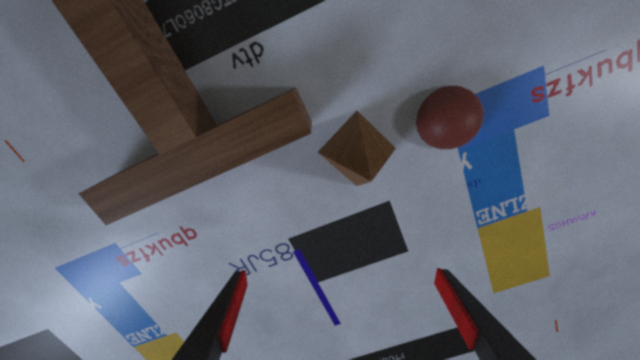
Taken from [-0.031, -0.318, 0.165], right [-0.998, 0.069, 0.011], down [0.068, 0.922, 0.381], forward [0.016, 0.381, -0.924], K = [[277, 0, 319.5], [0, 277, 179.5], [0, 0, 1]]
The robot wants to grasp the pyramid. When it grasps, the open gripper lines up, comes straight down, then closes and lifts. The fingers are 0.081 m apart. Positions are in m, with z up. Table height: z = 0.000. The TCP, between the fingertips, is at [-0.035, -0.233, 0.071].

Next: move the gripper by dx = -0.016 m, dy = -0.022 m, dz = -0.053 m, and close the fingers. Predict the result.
It slips out as the fingers close.

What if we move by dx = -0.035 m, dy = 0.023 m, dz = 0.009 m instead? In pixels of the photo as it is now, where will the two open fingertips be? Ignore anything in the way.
[332, 328] and [518, 326]

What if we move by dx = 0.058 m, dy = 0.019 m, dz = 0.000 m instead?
[128, 317] and [305, 315]

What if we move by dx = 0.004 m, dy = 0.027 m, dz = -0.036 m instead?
[261, 270] and [399, 269]

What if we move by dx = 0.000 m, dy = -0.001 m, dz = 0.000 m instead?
[246, 275] and [435, 273]

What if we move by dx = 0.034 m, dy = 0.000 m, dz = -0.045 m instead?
[206, 226] and [345, 225]

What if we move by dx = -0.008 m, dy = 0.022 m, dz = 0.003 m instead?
[270, 320] and [449, 317]

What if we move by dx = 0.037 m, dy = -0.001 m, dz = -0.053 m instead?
[205, 217] and [339, 216]
